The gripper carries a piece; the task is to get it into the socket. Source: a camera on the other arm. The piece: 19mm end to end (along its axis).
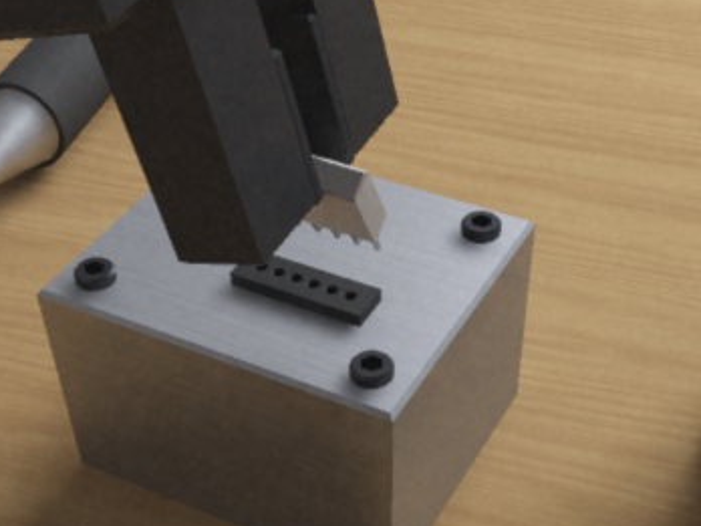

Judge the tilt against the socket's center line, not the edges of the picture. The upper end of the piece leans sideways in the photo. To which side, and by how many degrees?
Left, 11.7°

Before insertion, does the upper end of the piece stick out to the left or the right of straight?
left

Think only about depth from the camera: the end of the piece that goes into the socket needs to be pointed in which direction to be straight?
Toward the camera

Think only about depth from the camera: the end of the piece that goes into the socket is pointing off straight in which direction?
Away from the camera

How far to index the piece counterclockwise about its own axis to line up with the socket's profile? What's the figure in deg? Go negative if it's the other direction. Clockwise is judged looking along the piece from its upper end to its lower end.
-3.2

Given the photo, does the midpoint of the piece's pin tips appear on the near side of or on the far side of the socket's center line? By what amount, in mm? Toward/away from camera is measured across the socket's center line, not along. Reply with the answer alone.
2.1 mm to the near side

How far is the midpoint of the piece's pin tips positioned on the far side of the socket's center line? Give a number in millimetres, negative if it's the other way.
-2.1

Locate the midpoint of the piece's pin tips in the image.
(327, 231)

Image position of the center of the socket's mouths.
(304, 280)

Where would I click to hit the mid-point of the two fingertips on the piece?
(296, 183)

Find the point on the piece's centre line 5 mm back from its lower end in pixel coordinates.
(318, 215)

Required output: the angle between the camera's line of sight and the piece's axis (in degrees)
24.4

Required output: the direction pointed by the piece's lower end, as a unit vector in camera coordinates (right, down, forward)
[0.19, 0.14, 0.97]

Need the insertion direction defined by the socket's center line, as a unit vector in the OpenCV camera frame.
[0.02, 0.66, 0.75]

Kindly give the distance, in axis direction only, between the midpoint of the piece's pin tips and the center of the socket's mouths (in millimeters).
8.7

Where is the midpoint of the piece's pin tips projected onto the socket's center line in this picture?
(301, 221)

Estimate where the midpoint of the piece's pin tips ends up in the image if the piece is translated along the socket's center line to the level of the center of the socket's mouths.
(330, 290)

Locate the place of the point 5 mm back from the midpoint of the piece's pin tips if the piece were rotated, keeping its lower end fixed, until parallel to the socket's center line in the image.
(326, 195)

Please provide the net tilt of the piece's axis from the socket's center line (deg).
34.1
